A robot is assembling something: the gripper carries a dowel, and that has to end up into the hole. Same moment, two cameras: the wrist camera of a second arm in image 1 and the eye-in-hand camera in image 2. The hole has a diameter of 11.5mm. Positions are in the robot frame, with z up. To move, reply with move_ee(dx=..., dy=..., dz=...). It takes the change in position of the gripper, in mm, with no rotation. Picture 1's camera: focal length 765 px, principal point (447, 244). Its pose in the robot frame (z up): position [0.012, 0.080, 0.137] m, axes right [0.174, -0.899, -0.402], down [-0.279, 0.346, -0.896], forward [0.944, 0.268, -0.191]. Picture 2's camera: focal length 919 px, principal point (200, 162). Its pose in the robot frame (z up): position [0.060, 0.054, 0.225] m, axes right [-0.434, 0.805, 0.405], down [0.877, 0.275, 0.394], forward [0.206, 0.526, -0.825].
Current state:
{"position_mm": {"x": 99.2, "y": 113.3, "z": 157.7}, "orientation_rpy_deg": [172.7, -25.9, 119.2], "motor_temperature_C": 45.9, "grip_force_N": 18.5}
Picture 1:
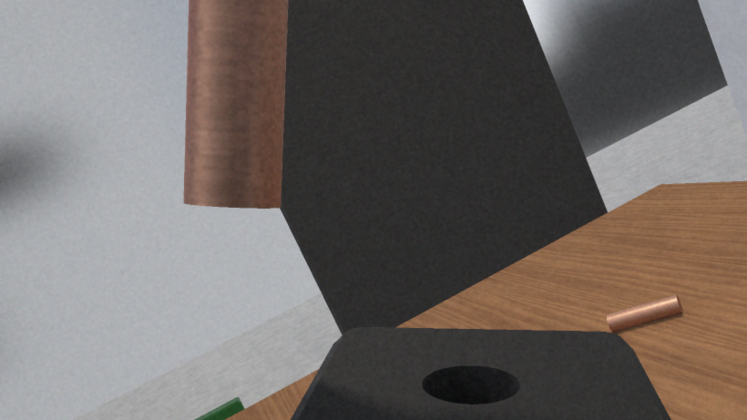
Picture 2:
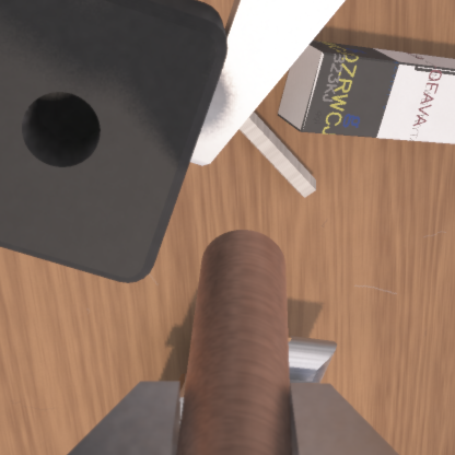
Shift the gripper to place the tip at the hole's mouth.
move_ee(dx=-1.8, dy=-18.3, dz=-29.9)
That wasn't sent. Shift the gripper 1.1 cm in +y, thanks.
move_ee(dx=0.0, dy=11.0, dz=0.0)
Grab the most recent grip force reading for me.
18.5 N
